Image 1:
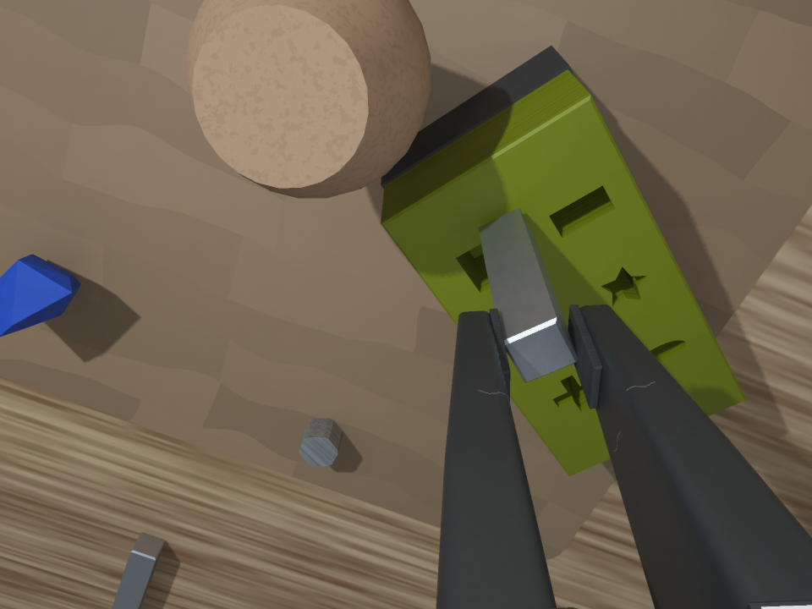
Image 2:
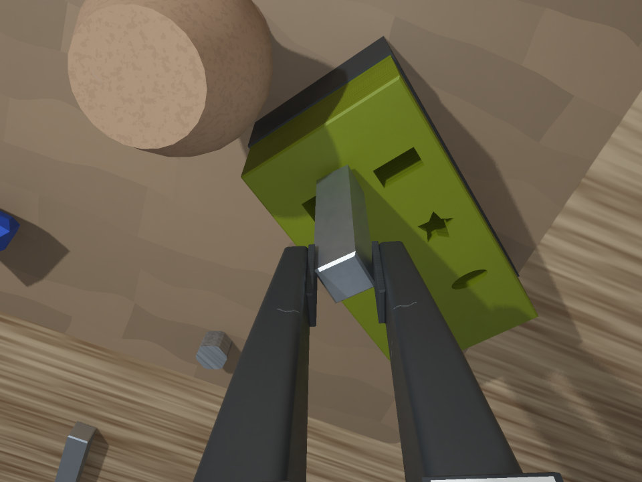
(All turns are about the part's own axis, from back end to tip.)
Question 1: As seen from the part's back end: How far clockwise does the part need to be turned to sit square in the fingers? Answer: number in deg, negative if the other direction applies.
25

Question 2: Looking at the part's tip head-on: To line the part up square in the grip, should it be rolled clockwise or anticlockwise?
Anticlockwise
